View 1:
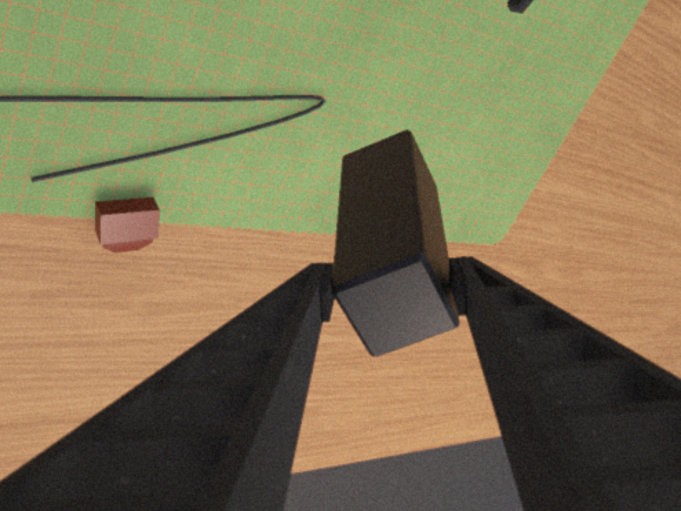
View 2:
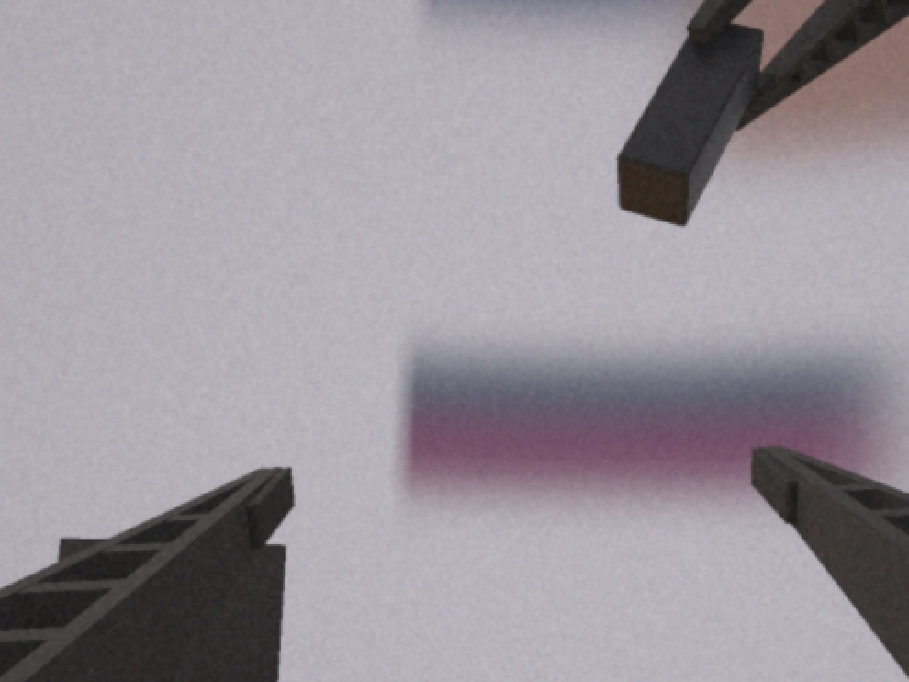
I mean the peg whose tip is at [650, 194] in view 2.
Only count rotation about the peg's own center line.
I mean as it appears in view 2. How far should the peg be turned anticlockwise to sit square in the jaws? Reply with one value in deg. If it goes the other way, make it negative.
+22.1

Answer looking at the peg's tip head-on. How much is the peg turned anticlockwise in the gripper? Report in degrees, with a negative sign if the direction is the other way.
-22.1

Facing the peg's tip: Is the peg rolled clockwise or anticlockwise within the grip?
clockwise

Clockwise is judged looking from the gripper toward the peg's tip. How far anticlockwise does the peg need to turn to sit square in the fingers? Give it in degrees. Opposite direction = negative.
-22.1
